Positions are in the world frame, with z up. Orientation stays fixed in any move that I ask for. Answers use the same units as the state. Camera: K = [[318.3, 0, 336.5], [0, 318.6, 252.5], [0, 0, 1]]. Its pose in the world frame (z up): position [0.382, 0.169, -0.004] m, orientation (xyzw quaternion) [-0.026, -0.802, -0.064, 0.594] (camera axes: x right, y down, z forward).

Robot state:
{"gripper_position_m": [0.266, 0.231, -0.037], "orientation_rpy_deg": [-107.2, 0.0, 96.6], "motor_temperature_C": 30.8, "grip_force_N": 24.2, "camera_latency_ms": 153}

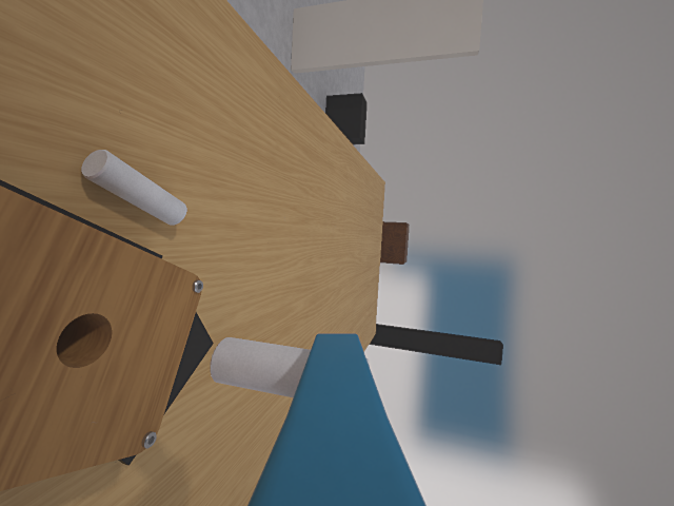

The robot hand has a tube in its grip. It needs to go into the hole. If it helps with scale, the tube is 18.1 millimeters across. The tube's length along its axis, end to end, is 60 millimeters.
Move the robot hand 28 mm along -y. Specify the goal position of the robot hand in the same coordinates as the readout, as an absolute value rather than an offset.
[0.266, 0.203, -0.037]

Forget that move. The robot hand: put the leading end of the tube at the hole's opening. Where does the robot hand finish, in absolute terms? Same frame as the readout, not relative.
[0.292, 0.219, -0.076]
